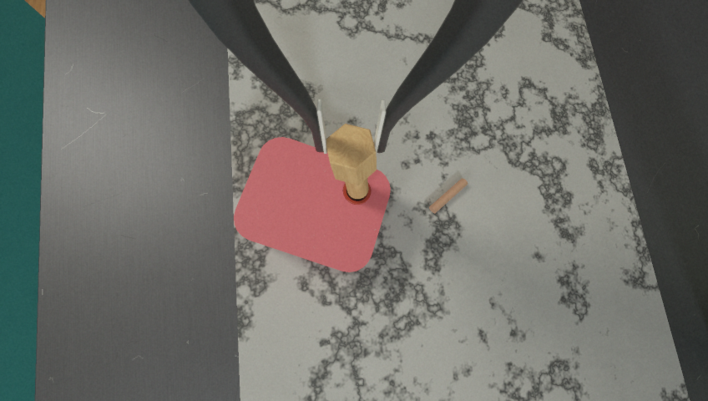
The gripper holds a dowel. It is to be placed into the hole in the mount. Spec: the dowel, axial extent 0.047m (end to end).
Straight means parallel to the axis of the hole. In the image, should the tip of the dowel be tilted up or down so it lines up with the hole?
up
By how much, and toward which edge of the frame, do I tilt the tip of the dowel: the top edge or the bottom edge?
9° toward the top edge
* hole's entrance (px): [357, 190]
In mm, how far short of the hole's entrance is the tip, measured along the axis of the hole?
Unclear when looking along the axis: roughly 0 to 14 mm. A side view would settle it.
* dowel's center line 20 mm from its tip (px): [355, 174]
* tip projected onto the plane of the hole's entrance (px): [357, 191]
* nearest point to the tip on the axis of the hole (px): [358, 189]
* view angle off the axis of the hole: 14°
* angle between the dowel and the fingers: 7°
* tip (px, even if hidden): [358, 189]
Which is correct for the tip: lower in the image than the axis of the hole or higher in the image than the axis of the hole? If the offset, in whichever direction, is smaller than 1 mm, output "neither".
neither
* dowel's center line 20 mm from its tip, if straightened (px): [363, 180]
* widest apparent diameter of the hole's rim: 22 px
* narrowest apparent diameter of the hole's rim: 21 px
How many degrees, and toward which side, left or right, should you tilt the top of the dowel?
11 degrees, right
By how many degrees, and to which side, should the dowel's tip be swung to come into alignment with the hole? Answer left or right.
11 degrees, left
